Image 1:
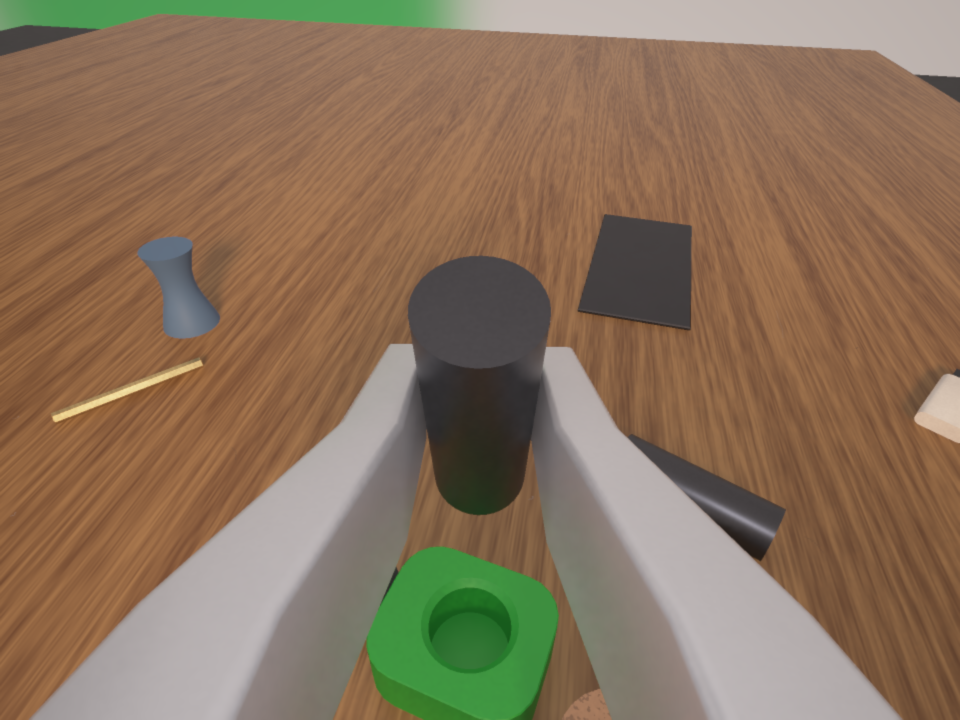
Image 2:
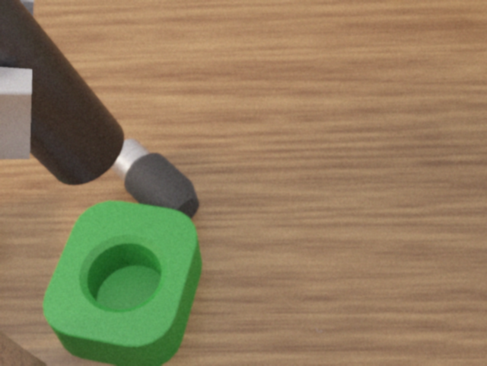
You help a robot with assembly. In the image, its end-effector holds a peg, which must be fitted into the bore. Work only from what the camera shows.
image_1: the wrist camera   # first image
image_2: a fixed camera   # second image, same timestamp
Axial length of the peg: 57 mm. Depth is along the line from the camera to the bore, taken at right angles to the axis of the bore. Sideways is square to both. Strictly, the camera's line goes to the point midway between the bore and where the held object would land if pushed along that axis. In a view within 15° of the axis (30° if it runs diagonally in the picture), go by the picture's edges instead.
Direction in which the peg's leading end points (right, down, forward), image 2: [0.34, 0.52, 0.78]
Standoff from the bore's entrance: 62 mm
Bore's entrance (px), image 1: (469, 622)
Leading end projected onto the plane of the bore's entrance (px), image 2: (131, 275)
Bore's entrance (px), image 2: (123, 272)
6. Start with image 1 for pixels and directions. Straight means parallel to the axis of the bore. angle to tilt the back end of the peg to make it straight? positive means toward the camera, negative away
-18°
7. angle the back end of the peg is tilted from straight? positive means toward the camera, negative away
+18°
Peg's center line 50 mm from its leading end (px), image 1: (479, 337)
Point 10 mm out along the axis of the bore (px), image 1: (470, 604)
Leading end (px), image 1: (479, 471)
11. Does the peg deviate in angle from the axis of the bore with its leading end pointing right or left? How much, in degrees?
Right, 1°
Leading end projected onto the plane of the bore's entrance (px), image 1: (476, 613)
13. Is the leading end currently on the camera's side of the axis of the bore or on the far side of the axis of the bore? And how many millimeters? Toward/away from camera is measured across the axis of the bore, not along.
Far side, 3 mm
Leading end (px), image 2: (87, 150)
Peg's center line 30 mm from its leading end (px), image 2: (11, 66)
